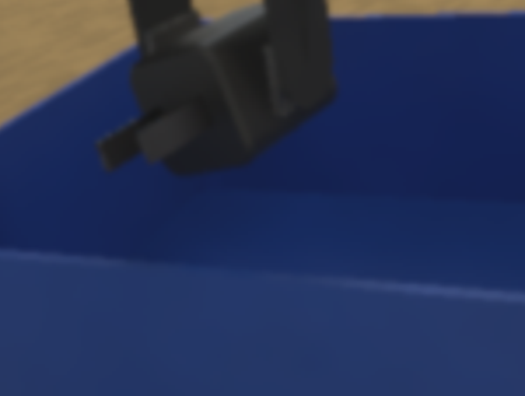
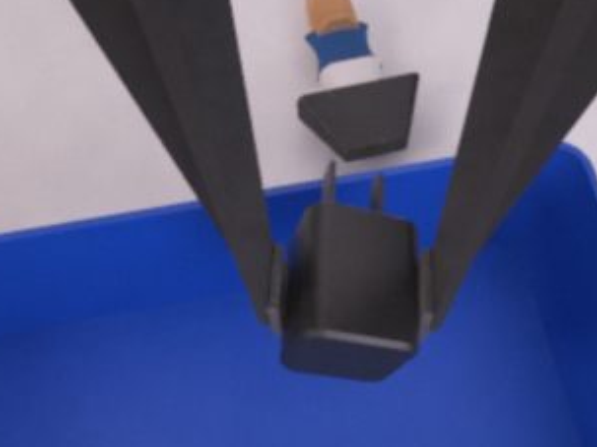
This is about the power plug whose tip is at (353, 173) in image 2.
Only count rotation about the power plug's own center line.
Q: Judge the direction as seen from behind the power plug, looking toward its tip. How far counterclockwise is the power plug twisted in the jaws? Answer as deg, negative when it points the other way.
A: -18
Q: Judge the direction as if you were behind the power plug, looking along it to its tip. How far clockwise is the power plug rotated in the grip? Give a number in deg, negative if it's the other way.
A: 18
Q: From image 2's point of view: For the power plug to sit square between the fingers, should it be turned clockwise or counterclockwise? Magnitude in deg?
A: 18° counterclockwise
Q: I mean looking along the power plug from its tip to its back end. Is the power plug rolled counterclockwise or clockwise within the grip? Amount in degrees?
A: 18° counterclockwise
